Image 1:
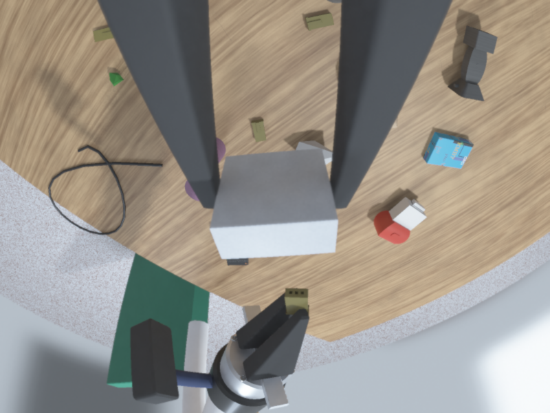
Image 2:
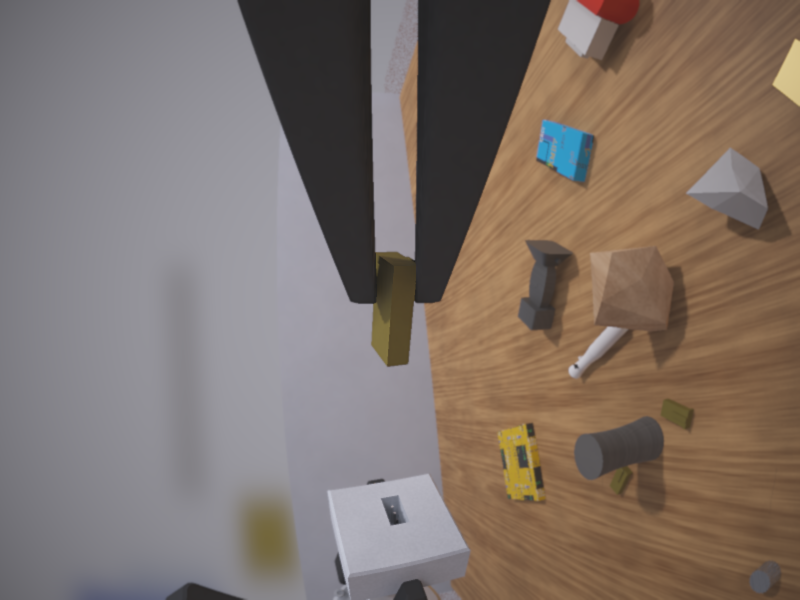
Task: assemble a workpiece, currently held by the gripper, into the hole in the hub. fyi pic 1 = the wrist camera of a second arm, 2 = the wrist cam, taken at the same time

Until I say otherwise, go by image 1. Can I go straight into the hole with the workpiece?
No. Tilt the workpiece's tail end 3 degrees closer to the camera, pivoting on its leading end. Twist it 6 degrees clockwise, as seen from its tail end. Move the workpiece 0.7 mm left and 2.0 mm farther from the camera. Then push it straight in.
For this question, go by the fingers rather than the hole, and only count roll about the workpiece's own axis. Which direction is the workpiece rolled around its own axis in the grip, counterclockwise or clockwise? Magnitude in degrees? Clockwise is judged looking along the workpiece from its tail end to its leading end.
21 degrees counterclockwise
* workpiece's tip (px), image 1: [296, 292]
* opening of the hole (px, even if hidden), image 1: [288, 213]
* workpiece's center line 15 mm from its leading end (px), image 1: [297, 304]
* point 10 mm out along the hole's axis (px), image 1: [289, 231]
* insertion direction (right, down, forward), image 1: [-0.10, -0.72, -0.69]
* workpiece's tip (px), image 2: [388, 355]
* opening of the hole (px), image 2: [394, 509]
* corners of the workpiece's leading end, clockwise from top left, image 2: [371, 346], [390, 344], [408, 365], [386, 367]
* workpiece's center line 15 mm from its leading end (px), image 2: [392, 298]
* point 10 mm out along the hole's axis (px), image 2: [395, 489]
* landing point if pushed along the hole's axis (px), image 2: [388, 509]
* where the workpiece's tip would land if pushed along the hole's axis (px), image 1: [290, 216]
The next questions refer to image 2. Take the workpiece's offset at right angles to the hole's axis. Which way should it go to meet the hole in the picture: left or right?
Right
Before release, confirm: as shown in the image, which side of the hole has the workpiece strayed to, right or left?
Left
